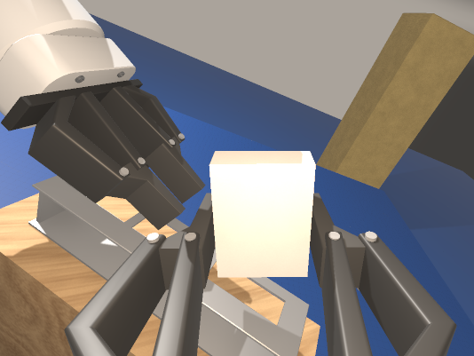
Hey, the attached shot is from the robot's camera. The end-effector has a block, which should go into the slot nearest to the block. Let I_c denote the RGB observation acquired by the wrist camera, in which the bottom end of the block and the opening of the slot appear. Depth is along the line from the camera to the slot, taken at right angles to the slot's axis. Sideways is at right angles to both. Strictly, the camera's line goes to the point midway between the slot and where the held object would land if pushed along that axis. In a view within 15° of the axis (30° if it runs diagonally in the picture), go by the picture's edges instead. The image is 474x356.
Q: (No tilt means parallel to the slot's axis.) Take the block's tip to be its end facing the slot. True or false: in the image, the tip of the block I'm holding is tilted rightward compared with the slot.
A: True
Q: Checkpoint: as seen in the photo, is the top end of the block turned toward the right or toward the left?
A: left
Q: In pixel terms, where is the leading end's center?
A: (262, 266)
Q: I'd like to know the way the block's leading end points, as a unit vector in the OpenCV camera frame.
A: [-0.01, 0.93, 0.36]
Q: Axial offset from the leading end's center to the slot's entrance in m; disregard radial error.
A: 0.0296 m
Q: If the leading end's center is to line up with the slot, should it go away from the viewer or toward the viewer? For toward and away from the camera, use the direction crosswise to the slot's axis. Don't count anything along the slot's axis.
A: Away
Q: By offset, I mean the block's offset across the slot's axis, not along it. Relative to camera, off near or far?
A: Near
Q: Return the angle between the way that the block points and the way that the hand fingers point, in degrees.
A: 90 degrees
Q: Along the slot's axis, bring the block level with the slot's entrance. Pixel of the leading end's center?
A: (243, 299)
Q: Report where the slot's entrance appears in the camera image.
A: (246, 289)
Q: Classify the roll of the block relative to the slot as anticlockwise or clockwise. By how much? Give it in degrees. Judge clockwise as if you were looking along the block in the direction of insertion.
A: Anticlockwise, 21 degrees
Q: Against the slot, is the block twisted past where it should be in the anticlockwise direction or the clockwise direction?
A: anticlockwise
